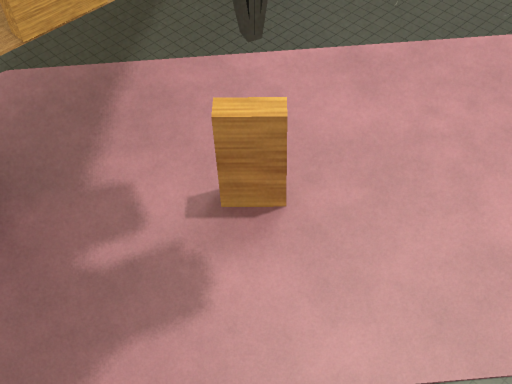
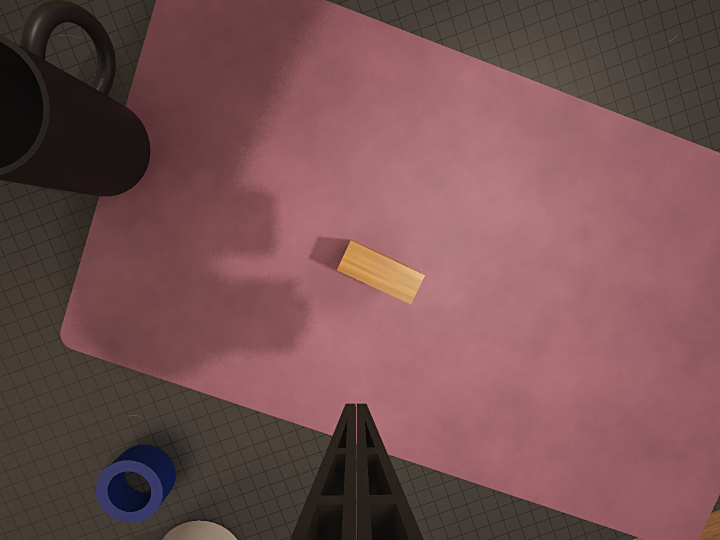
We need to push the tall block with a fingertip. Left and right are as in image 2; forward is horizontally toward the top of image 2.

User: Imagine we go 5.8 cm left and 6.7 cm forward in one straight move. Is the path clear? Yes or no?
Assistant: Yes
